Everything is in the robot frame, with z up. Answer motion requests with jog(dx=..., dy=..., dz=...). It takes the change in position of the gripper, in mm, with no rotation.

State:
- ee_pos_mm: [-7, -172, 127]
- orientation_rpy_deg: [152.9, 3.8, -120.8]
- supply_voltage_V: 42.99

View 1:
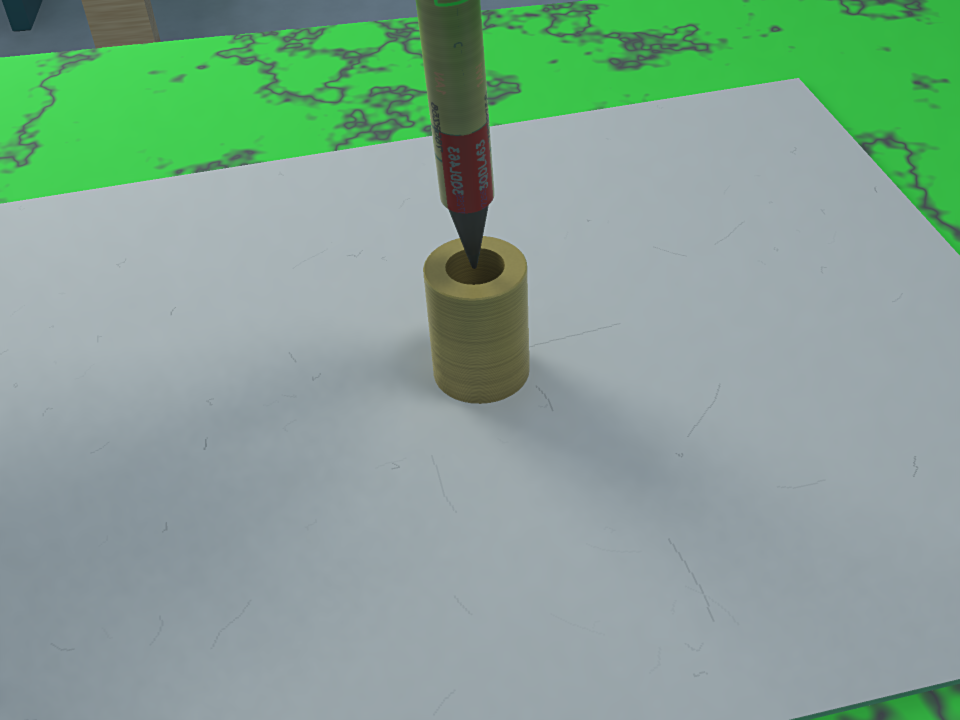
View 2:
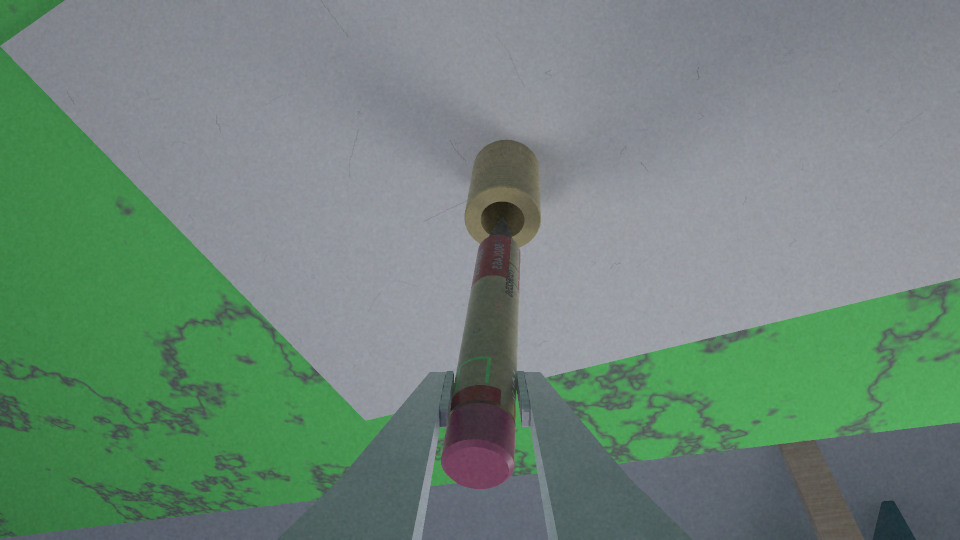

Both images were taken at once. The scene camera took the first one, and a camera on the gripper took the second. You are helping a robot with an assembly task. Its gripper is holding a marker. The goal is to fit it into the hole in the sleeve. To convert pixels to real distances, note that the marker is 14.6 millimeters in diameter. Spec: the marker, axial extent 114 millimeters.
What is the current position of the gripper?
[-7, -172, 127]

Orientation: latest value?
[152.9, 3.8, -120.8]
